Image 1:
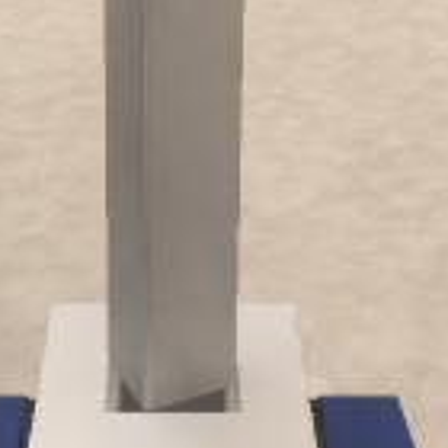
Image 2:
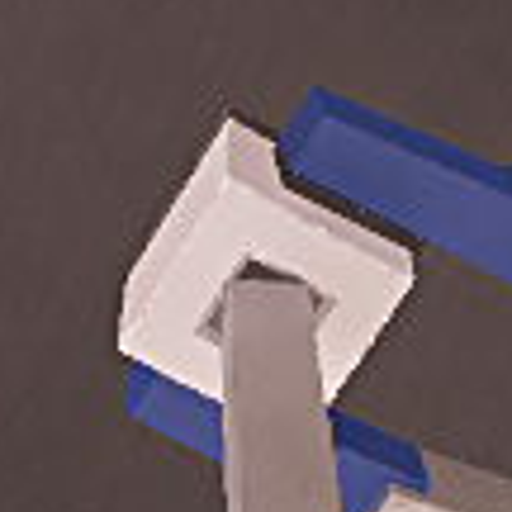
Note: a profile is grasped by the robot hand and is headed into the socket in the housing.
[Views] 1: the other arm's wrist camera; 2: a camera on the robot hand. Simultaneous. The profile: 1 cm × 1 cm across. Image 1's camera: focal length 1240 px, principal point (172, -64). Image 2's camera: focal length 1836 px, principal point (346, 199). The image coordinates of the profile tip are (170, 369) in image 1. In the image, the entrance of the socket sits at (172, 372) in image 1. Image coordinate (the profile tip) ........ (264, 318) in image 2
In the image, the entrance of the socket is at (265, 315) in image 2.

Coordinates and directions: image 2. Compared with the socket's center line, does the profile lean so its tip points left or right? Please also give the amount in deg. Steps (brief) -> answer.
Tip at (264, 318)
30 mm back along its center line: (276, 443)
If it were straight, that would be at (266, 440)
The difference has a component of 9.1 px right
At about 9.36 px/mm, that's 9.1 / 9.36 = 1.0 mm
Its back end leans asin(1.0 / 30) = 2° that way, so its tip points left
Final answer: Left, 2°
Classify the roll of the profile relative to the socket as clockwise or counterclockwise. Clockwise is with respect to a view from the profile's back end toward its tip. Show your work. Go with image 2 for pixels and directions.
Across its tip, its midline runs from (223, 315) to (305, 321)
Matched to the socket, that would run from (229, 300) to (299, 336)
So it's rolled about 25° counterclockwise
Final answer: Counterclockwise
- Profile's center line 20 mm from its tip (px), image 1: (171, 188)
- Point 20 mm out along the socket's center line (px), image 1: (172, 188)
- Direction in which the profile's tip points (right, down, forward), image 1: [-0.01, 0.96, 0.28]
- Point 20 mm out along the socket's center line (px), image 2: (266, 393)
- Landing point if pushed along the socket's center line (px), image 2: (264, 317)
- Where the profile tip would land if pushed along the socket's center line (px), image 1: (170, 372)
